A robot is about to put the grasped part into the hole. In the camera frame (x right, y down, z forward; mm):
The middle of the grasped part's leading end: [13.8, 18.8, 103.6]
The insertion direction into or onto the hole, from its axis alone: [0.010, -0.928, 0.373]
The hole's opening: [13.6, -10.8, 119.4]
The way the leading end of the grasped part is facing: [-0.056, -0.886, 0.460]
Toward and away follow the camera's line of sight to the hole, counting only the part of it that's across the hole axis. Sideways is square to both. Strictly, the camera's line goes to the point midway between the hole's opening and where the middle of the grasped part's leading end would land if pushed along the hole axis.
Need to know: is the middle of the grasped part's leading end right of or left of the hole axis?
Right
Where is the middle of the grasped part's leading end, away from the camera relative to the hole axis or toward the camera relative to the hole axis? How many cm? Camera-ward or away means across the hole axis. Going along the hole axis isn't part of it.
Toward, 0.36 cm
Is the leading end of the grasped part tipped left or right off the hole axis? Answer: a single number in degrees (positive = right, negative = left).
-4
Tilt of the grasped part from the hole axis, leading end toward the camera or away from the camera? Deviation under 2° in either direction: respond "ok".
Away
